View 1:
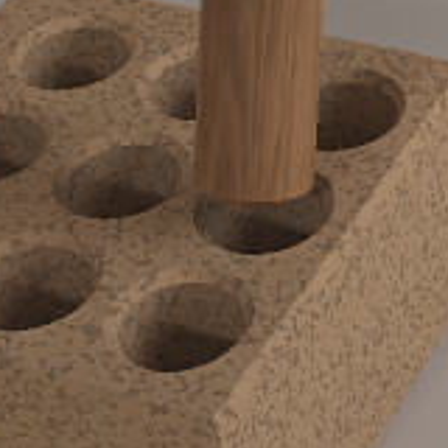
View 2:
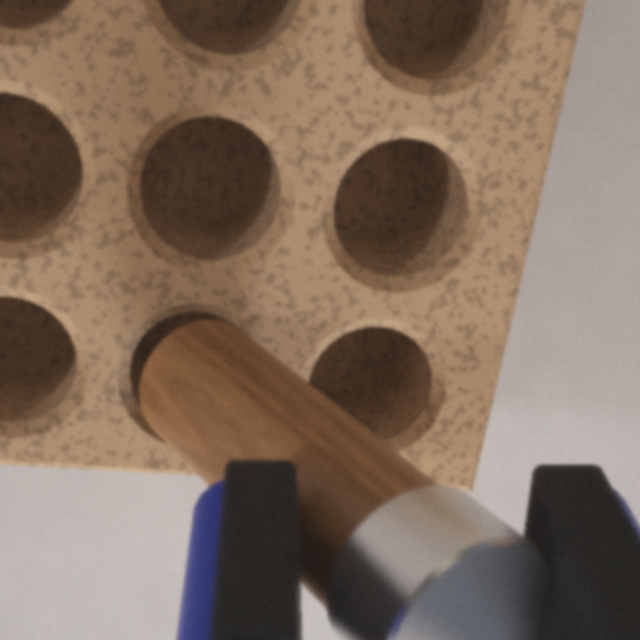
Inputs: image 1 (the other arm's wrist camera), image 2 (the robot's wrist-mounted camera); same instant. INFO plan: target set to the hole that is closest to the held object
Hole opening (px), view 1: (264, 206)
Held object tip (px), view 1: (253, 192)
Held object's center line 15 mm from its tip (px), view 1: (257, 100)
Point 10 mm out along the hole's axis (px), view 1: (254, 157)
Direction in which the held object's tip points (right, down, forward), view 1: [-0.10, 0.95, 0.30]
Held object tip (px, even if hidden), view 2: (195, 378)
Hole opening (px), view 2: (195, 378)
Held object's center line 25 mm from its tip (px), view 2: (280, 455)
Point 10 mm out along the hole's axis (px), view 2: (199, 407)
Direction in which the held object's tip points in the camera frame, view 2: [-0.49, -0.50, 0.71]
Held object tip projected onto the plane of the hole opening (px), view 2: (194, 370)
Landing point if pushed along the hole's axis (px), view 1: (256, 206)
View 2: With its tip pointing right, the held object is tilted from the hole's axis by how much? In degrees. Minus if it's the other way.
-22
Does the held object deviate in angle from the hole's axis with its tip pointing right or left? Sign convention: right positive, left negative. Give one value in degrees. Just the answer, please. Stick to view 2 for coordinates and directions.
-22
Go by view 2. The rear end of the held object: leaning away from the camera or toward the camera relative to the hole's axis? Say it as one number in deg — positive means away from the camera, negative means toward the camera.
5
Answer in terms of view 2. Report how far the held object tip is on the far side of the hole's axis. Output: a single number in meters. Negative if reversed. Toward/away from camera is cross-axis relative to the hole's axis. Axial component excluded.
-0.001
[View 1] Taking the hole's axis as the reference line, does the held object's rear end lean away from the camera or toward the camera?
Away
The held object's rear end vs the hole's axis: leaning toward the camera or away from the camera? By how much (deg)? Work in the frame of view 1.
18° away
